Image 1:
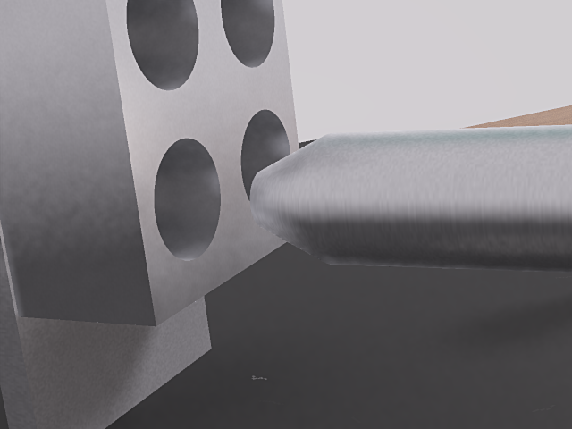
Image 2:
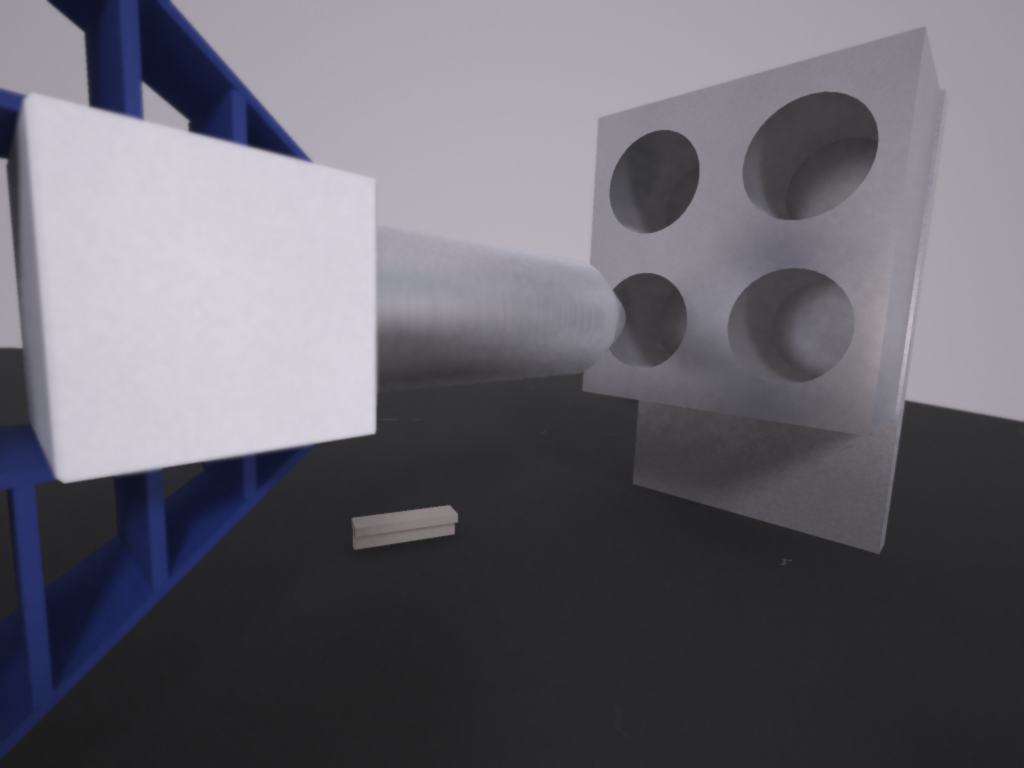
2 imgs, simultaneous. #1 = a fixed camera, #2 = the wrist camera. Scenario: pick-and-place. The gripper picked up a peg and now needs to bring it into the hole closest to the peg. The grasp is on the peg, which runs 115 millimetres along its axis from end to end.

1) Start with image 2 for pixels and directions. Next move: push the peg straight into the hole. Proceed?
Yes. It's lined up and straight, so guide it straight in.
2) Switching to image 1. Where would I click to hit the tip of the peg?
[264, 198]
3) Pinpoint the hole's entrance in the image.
[189, 199]
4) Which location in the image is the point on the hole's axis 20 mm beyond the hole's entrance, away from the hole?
[264, 199]
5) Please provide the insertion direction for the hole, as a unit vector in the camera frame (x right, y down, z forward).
[-0.89, -0.01, 0.45]
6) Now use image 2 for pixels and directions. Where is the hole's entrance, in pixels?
[641, 321]
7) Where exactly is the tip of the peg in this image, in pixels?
[604, 319]
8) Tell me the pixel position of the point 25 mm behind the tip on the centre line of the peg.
[546, 317]
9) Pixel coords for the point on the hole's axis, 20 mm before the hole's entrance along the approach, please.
[604, 319]
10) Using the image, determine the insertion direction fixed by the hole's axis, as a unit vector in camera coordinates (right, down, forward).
[0.69, -0.07, 0.72]
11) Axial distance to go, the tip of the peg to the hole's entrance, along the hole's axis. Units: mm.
20.0 mm
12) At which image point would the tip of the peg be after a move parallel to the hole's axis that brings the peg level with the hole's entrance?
[641, 320]
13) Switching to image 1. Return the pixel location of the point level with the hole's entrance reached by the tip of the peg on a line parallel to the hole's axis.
[188, 199]
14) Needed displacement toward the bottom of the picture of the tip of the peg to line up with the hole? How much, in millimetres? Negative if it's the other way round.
0.1
